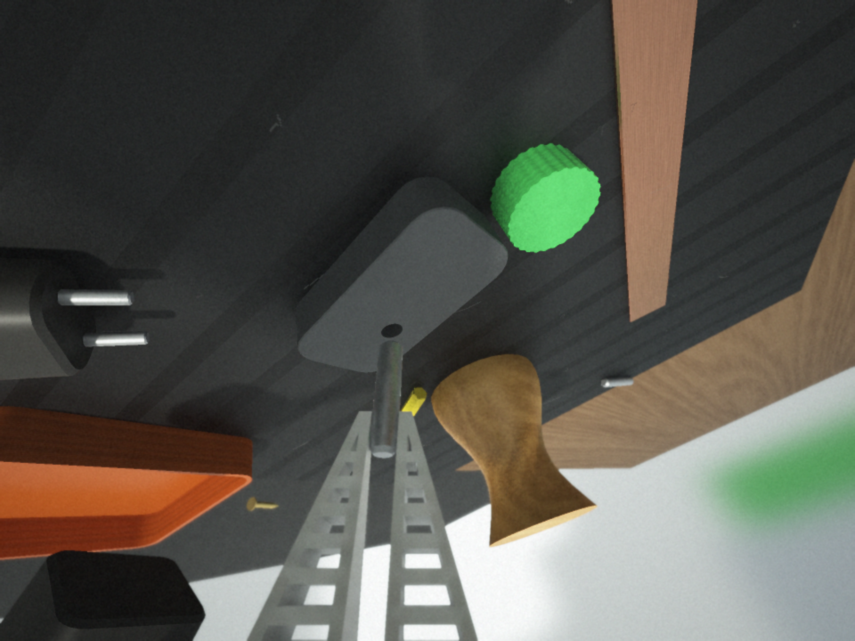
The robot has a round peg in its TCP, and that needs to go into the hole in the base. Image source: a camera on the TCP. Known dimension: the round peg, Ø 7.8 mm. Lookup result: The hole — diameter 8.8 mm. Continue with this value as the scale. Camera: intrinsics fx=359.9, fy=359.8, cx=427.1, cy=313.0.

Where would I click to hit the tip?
(391, 344)
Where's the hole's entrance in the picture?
(392, 330)
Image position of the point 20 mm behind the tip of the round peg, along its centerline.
(387, 401)
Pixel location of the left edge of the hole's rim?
(381, 333)
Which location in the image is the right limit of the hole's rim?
(402, 327)
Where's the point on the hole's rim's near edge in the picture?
(390, 324)
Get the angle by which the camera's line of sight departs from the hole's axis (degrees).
54°
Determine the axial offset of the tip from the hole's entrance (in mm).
18.3 mm
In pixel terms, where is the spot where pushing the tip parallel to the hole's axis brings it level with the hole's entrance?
(380, 304)
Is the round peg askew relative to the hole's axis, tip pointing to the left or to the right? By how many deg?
right, 16°
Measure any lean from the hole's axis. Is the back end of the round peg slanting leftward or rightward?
It slants leftward.
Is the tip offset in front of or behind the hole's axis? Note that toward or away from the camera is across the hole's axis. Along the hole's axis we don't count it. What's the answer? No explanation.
in front
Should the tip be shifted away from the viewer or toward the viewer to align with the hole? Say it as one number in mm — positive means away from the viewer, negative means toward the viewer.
17.5
